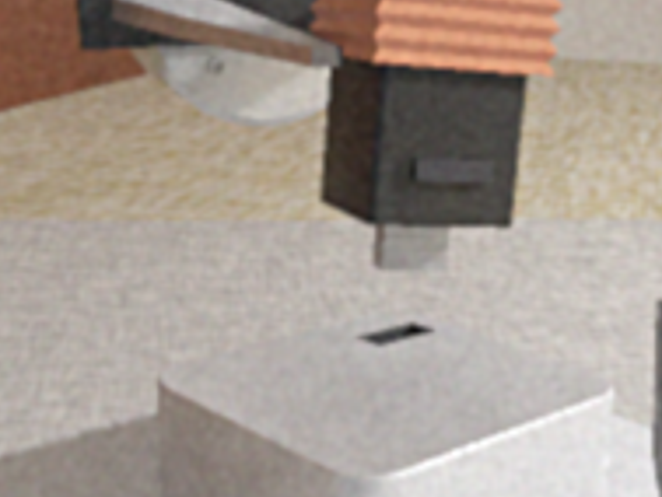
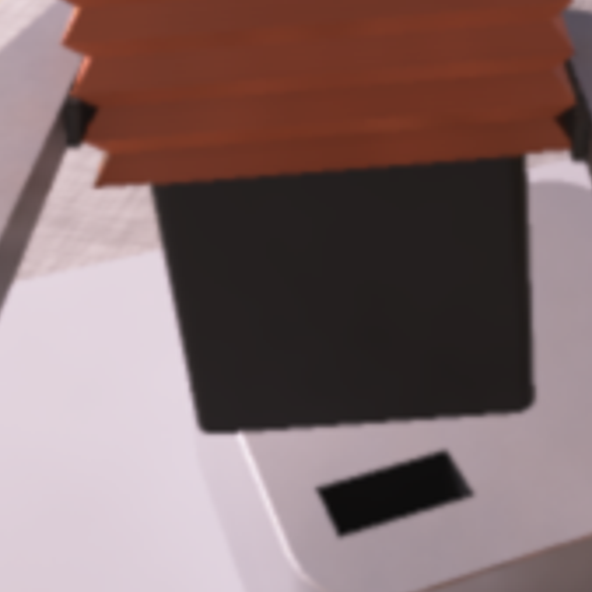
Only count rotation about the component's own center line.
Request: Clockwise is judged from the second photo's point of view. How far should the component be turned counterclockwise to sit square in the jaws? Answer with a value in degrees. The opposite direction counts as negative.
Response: -1
